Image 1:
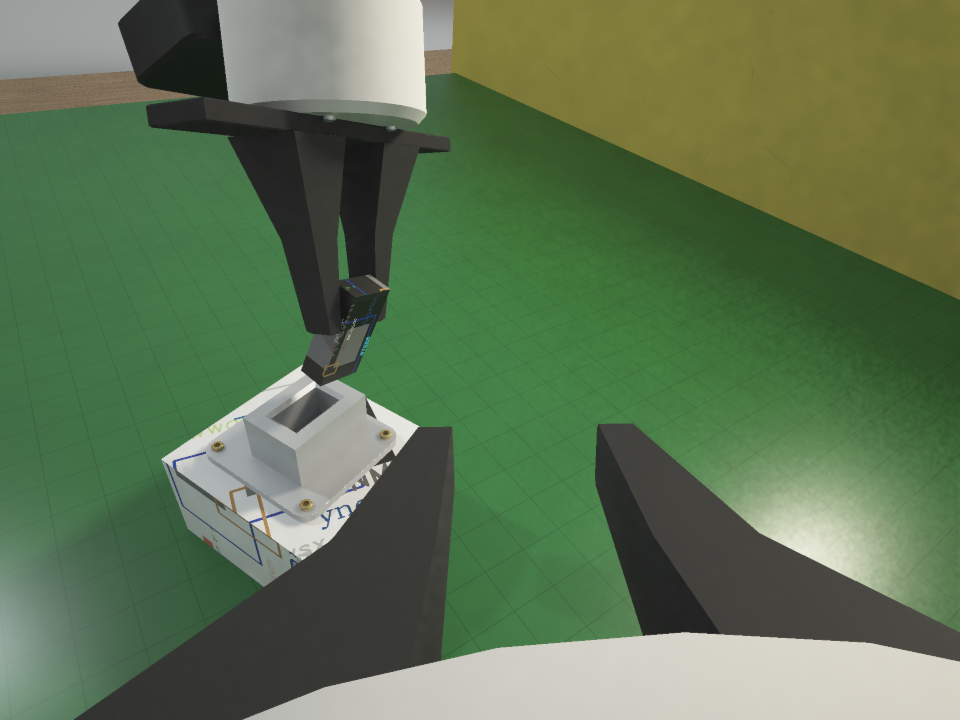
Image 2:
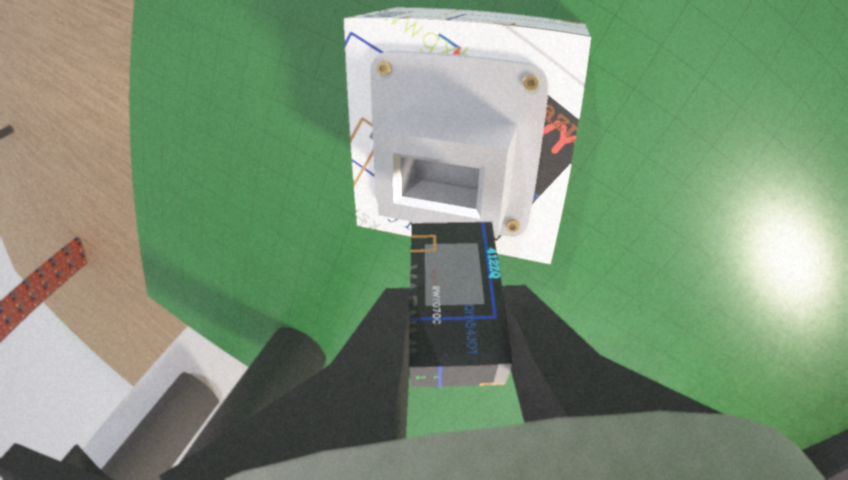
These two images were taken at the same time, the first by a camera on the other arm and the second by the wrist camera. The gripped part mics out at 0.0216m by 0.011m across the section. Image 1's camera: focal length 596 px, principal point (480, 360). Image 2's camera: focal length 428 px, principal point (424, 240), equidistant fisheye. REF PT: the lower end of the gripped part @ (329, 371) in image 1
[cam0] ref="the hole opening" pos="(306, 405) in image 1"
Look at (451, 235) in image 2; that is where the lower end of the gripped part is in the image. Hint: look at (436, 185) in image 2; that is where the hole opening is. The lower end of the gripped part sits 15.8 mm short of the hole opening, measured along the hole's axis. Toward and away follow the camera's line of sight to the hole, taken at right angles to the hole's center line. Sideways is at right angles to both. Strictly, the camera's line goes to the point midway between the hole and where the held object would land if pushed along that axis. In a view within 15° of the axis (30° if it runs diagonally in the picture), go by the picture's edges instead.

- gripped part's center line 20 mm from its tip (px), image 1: (344, 331)
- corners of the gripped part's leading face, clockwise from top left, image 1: (300, 370), (337, 358), (355, 372), (320, 386)
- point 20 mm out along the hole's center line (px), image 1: (300, 369)
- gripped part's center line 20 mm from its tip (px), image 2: (455, 295)
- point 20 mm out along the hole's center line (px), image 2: (415, 219)
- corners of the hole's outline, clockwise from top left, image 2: (398, 158), (478, 171), (475, 212), (399, 199)
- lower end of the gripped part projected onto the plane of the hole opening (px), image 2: (465, 208)
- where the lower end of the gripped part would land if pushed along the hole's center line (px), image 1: (332, 400)
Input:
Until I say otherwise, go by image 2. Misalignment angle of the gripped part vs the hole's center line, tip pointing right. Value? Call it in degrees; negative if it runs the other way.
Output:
-21.9
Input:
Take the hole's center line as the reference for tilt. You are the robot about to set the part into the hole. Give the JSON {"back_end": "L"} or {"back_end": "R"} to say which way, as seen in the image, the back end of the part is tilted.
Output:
{"back_end": "R"}
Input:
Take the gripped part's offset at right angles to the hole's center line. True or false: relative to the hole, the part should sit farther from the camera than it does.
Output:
False
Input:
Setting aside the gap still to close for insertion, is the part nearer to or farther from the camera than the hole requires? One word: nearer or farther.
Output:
farther
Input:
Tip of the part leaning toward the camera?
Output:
Yes
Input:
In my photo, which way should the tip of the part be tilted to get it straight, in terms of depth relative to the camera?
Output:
Away from the camera
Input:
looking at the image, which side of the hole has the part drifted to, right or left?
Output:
right
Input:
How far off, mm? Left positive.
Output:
-10.8 mm
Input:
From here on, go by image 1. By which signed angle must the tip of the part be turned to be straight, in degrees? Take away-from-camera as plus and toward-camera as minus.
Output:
+2.5°
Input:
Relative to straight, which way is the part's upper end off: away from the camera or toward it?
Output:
Its upper end is off away from the camera.
